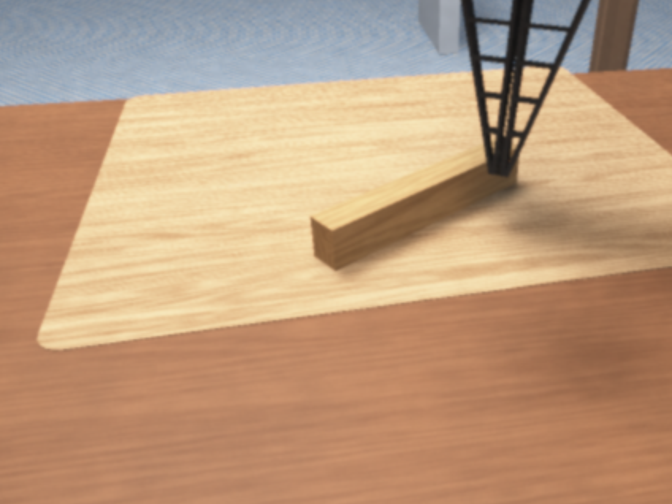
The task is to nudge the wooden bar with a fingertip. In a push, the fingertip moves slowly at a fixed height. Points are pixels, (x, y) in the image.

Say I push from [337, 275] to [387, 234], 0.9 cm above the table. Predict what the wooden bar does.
It slides along with almost no turn.

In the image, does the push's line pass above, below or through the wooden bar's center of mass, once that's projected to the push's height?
Through it

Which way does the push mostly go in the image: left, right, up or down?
right
